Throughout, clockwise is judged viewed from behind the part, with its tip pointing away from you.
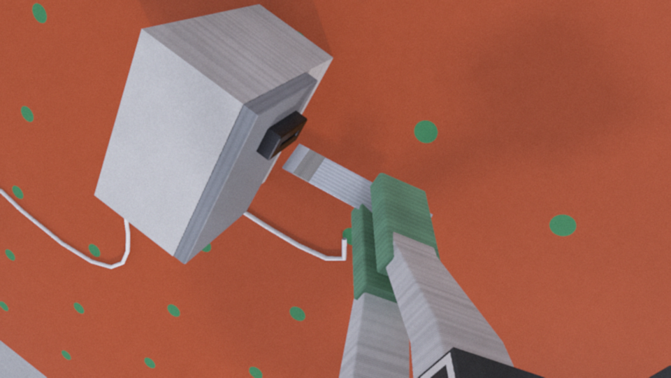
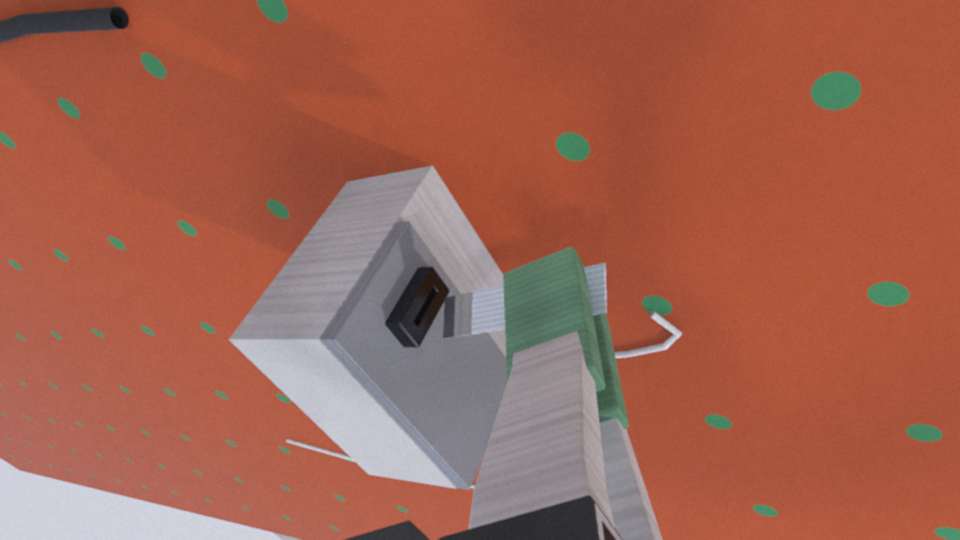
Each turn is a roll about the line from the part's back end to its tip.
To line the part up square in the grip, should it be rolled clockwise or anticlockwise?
Clockwise
